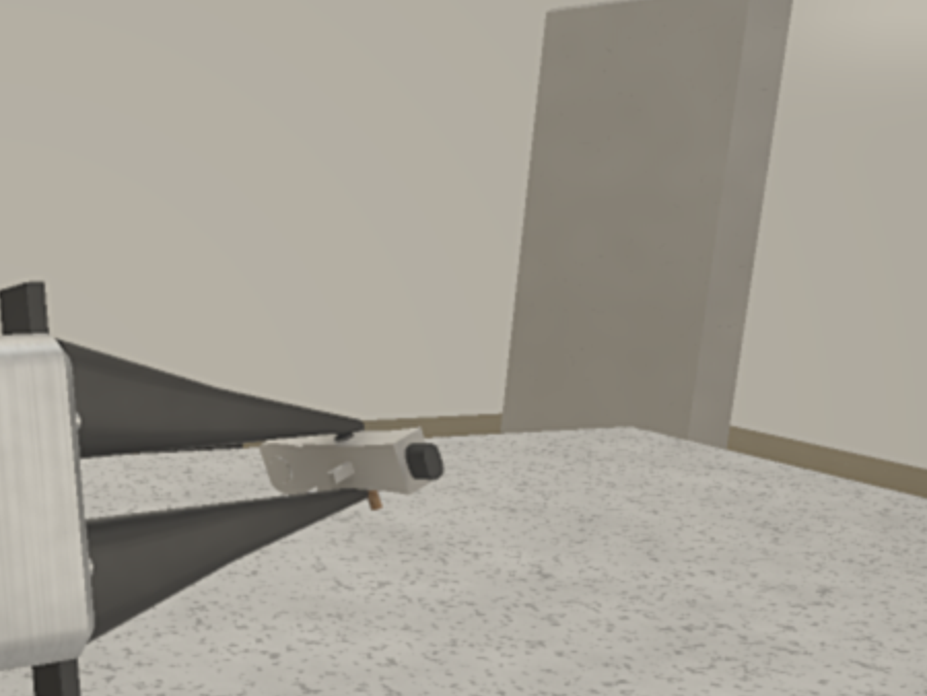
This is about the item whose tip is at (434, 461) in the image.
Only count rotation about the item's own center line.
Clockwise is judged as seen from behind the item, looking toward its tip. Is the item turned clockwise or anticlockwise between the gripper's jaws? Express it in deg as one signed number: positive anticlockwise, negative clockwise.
-19
